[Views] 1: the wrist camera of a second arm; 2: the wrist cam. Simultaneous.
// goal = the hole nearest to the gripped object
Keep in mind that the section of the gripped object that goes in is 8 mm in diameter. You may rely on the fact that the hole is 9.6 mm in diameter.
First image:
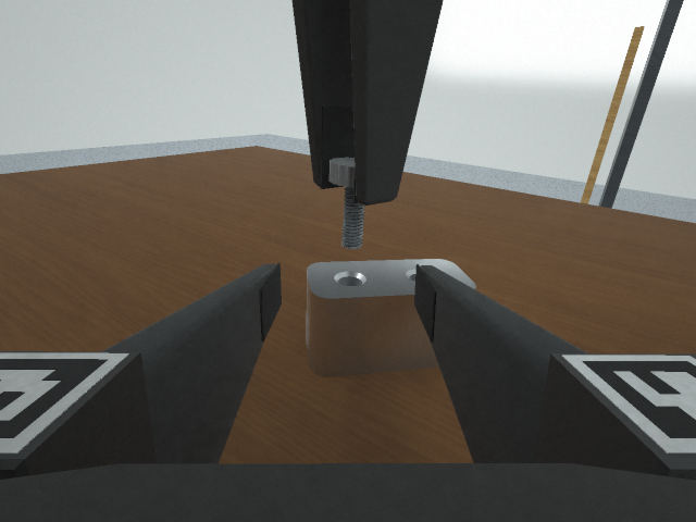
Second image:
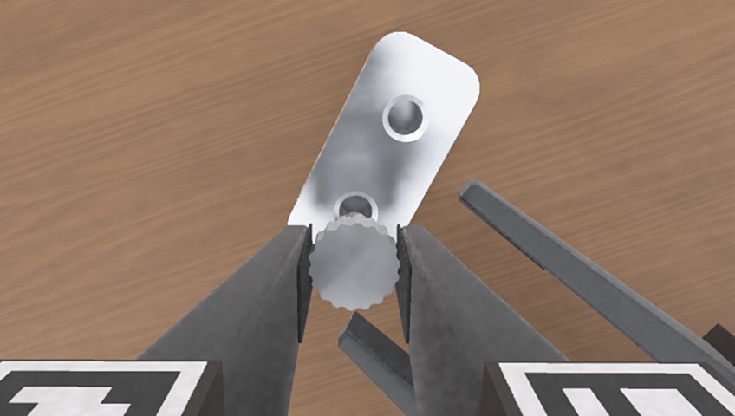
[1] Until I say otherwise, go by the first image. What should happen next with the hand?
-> It's lined up and straight, so guide it straight in.
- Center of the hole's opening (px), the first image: (350, 278)
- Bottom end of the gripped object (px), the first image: (351, 245)
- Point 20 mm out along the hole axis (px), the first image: (353, 231)
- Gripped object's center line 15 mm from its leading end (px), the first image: (354, 207)
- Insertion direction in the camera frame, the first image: [-0.06, 0.91, 0.40]
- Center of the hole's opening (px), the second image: (355, 213)
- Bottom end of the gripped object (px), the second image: (354, 226)
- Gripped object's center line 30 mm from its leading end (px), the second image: (354, 265)
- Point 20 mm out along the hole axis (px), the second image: (355, 233)
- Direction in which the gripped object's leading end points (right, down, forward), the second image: [-0.02, -0.24, 0.97]
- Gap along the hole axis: 14.0 mm
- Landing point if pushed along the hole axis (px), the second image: (354, 213)
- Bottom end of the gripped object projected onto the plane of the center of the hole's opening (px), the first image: (349, 278)
